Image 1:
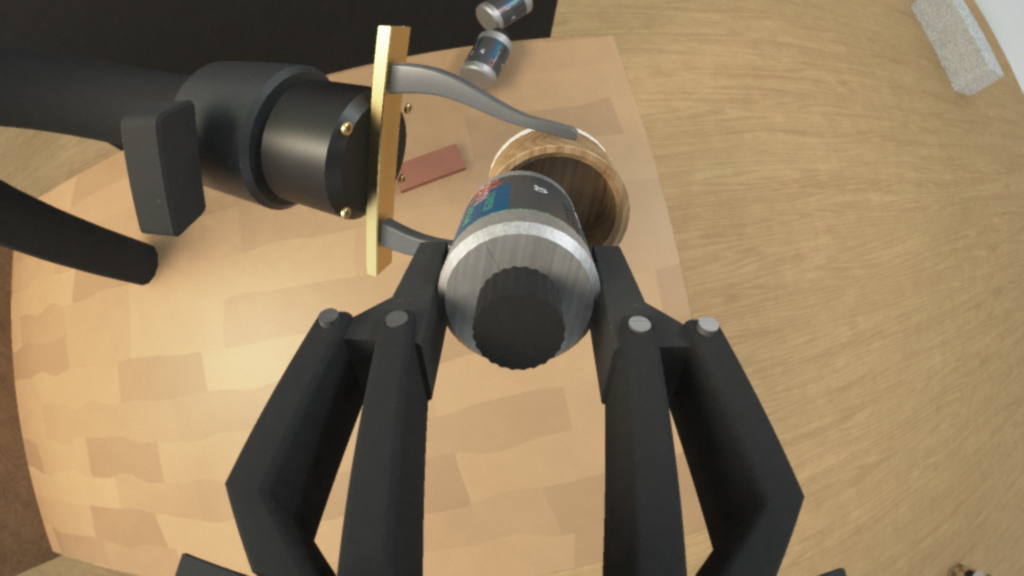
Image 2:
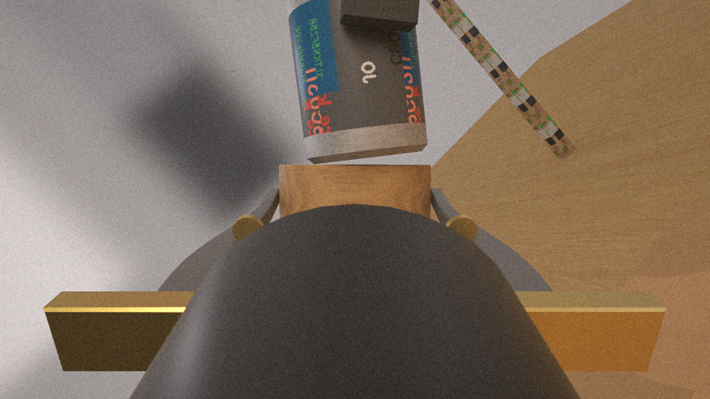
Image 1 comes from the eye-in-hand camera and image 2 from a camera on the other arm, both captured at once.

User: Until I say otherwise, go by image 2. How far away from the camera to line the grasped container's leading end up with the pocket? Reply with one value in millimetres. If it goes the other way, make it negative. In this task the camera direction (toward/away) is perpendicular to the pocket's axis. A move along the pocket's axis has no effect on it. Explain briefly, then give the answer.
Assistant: Image 2: leading end at [367, 157], pocket at [354, 164]
Image 1: leading end at [520, 223], pocket at [556, 216]
Let g be the gap along the axis, d the offset away from image 2's camera, and s the offset to the right in image 2
s ≈ 4.1 mm
In image 2 it looks 2.2 mm out along the axis: 1.0 g = 2.2
In image 1 it looks -12.6 mm across the axis (right is positive): 0.93 d - 0.36 s = -12.6
Solving: g = 2.2 mm, d = -12.0 mm
Answer: +12.0
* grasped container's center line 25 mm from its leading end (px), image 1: [519, 252]
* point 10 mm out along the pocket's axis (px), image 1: [558, 230]
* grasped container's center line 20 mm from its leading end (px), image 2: [359, 93]
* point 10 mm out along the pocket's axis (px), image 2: [354, 135]
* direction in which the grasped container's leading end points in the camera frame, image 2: [0.12, 0.99, 0.09]
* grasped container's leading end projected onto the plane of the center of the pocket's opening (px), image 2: [367, 164]
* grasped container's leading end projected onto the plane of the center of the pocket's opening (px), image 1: [520, 220]
